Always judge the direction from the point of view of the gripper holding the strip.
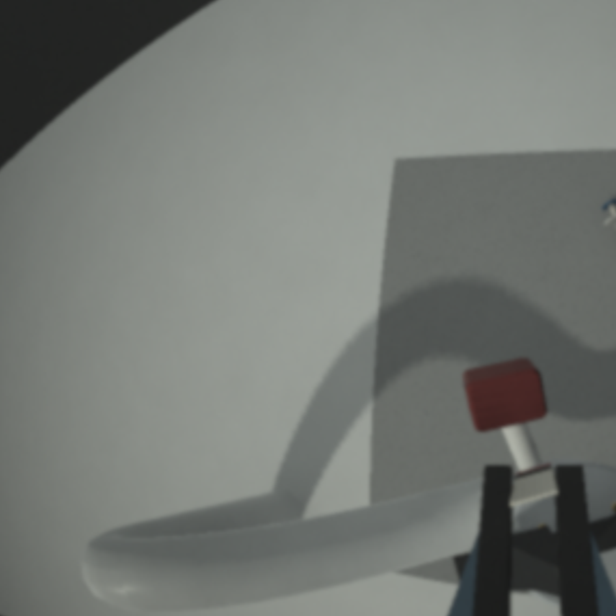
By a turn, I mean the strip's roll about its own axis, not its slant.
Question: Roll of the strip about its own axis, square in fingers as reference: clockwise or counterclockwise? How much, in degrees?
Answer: Counterclockwise, 17 deg
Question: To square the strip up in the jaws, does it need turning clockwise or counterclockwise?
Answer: Clockwise
